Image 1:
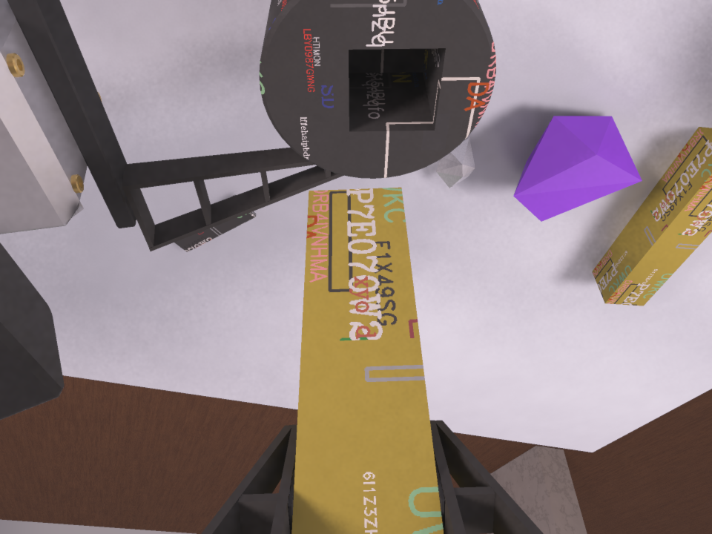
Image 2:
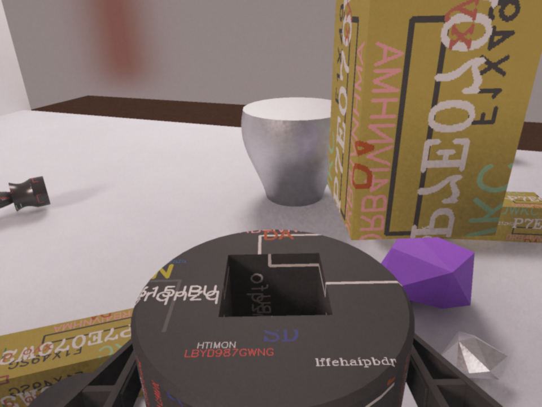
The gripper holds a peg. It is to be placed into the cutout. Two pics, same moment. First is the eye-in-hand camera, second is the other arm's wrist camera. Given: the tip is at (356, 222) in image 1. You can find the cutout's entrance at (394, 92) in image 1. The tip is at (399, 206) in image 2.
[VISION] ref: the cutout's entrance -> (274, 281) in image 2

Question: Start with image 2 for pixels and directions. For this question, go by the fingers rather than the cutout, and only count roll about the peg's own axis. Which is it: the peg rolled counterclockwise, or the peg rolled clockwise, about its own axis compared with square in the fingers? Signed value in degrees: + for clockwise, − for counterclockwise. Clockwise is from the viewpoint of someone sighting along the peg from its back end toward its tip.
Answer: 0
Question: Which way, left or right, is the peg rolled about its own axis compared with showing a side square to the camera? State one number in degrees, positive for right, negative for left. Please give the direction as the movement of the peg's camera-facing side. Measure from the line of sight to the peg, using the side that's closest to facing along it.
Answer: 21
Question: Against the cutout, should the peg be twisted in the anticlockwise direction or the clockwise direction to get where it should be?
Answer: clockwise
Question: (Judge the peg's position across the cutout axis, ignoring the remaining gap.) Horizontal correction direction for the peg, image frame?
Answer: left
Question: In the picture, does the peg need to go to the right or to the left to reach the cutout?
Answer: It needs to go to the left.
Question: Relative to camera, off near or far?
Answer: Near
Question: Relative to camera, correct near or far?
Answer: Far
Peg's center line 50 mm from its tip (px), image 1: (362, 390)
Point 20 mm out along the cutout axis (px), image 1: (400, 137)
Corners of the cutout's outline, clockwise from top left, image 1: (348, 49), (445, 48), (434, 130), (349, 131)
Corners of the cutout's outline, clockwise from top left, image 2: (228, 254), (319, 253), (332, 314), (218, 317)
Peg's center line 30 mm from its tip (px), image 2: (422, 34)
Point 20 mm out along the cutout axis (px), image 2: (273, 206)
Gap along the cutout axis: 24.6 mm
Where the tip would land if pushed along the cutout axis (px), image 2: (386, 309)
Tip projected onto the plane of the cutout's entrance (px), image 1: (354, 164)
